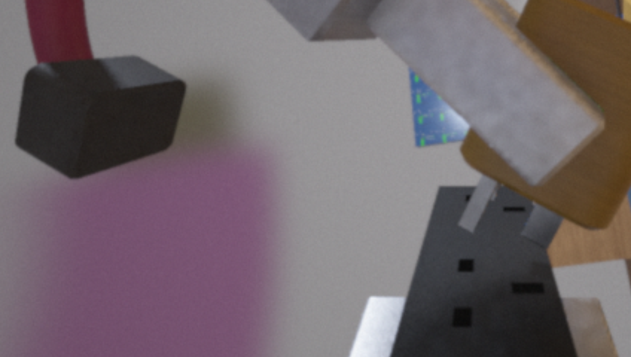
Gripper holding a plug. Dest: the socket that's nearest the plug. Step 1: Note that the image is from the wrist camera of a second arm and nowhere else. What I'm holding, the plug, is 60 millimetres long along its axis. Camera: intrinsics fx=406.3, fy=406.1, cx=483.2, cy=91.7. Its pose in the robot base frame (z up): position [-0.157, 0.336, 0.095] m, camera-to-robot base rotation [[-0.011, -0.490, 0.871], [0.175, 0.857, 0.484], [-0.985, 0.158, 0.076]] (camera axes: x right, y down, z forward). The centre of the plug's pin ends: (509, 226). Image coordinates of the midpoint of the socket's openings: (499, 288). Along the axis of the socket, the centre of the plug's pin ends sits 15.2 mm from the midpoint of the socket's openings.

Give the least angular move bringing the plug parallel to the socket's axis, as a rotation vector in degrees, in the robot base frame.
[-22, -9, 2]
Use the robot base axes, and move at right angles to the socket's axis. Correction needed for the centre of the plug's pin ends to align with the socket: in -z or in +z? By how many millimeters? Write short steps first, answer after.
Move right ≈ -2.5 mm, along [-0.06, 0.15, -0.99]
Move away from the camera ≈ -5.1 mm, along [0.93, 0.36, 0.00]
z: -2.5 × -0.99 + -5.1 × 0.0 = 2.5 mm
Final answer: 2.5 mm +z
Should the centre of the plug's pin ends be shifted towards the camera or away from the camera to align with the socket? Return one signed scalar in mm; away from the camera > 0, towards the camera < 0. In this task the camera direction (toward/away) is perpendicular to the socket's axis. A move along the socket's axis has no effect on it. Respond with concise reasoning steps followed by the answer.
Tip at (509, 226), socket at (499, 288)
Gap along the axis ≈ 15.2 mm
Pushed straight in, it lands at (509, 277)
Its miss has a component of 11.3 px away from the camera
Scale that way ≈ 2.22 px/mm
Offset = 11.3 / 2.22 = 5.1 mm
Final answer: -5.1
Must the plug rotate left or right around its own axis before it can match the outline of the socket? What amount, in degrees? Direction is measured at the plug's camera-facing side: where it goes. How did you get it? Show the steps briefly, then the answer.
Across its tip, its midline runs from (473, 205) to (547, 247)
Matched to the socket, that would run from (471, 210) to (547, 241)
So it's rolled about 15° left
Final answer: 15 degrees right
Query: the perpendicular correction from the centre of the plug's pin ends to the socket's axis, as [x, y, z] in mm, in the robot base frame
[-4.6, -2.2, 2.5]
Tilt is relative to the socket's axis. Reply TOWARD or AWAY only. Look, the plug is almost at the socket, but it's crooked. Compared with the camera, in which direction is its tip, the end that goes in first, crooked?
AWAY
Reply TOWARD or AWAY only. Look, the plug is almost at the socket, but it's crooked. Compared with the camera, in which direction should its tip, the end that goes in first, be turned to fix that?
TOWARD
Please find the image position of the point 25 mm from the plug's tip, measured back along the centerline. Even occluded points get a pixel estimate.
(549, 147)
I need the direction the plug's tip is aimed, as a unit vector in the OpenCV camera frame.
[-0.41, 0.89, 0.19]
